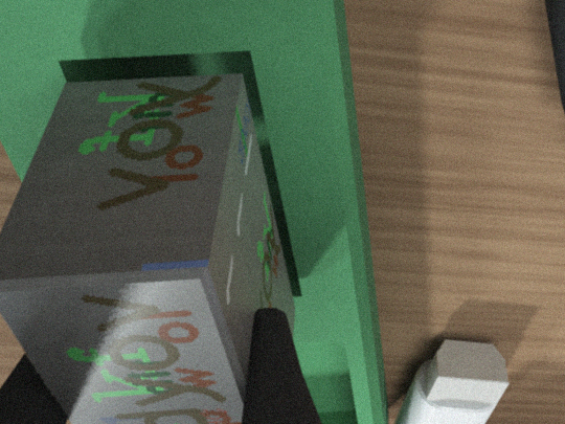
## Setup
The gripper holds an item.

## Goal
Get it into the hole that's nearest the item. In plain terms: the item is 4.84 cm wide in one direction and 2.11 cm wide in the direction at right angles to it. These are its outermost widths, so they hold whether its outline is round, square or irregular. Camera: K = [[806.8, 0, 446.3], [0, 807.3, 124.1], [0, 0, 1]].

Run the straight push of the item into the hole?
Yes. It's lined up and straight, so guide it straight in.
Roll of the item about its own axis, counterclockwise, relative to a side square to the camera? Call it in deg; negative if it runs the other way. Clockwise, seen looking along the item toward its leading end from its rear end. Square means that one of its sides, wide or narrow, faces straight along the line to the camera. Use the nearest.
19
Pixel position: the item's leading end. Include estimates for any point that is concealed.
(198, 208)
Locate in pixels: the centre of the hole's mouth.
(198, 196)
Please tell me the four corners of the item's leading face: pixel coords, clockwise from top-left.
(75, 83), (237, 74), (290, 301), (167, 310)
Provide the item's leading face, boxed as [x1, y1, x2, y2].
[75, 74, 290, 310]
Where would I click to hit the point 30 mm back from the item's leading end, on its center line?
(158, 403)
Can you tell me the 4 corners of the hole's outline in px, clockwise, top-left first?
(57, 60), (250, 50), (302, 296), (159, 306)
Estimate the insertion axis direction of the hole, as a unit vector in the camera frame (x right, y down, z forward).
[-0.08, -0.67, 0.74]
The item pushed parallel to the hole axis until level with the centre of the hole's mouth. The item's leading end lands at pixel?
(200, 195)
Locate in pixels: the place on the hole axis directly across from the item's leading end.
(195, 209)
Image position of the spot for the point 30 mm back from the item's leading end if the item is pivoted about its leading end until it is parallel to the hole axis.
(158, 403)
